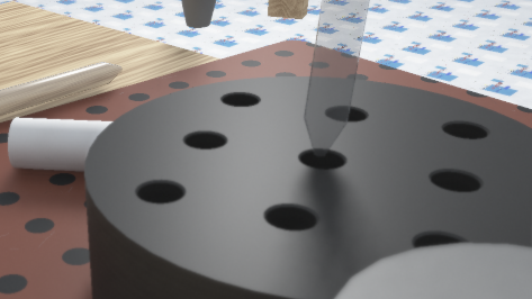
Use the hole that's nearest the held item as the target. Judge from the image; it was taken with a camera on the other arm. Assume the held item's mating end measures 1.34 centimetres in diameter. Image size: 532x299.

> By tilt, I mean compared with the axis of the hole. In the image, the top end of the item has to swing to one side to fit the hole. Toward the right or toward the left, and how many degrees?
Toward the left, 2°
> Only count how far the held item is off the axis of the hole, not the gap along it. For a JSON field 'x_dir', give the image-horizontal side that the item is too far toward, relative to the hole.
left
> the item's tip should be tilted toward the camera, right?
no
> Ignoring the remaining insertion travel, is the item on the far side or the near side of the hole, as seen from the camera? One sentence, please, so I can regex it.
It is on the far side.
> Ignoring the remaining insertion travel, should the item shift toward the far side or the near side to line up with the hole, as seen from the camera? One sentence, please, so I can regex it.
It should shift toward the near side.
